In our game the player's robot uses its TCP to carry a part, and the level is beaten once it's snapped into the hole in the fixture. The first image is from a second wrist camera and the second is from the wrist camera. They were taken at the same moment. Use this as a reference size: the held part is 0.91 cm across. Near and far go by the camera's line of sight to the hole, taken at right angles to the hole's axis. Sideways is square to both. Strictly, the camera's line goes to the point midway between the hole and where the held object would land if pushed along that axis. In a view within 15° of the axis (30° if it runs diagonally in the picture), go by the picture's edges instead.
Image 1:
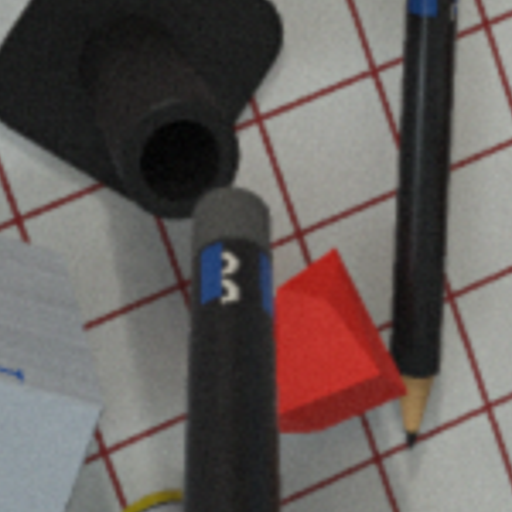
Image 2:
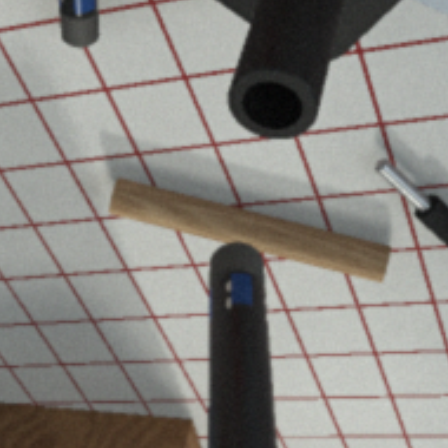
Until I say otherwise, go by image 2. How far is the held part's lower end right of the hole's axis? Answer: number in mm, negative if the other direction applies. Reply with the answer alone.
1.3
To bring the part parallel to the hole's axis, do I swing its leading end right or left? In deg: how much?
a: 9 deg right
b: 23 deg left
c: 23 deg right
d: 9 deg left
a
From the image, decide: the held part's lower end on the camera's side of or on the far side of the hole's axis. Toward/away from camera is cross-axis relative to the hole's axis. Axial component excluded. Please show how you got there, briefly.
Image 2: leading end at [236, 262], hole at [272, 105]
Image 1: leading end at [231, 213], hole at [180, 160]
Let g be the gap along the axis, d the offset away from image 2's camera, and s the offset to the right in image 2
s ≈ 1.3 mm
In image 2 it looks 26.4 mm out along the axis: 0.65 g + 0.76 d = 26.4
In image 1 it looks 8.1 mm out along the axis: 0.37 g - 0.74 d - 0.56 s = 8.1
Solving: g = 34.4 mm, d = 5.3 mm
Answer: Far side
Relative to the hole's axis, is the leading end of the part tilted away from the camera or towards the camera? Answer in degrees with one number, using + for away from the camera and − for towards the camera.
19
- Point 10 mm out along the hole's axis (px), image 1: [194, 186]
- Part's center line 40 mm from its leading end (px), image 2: [241, 420]
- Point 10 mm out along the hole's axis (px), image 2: [262, 141]
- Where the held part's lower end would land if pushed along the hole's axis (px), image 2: [273, 128]
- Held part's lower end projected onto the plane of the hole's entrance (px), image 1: [178, 121]
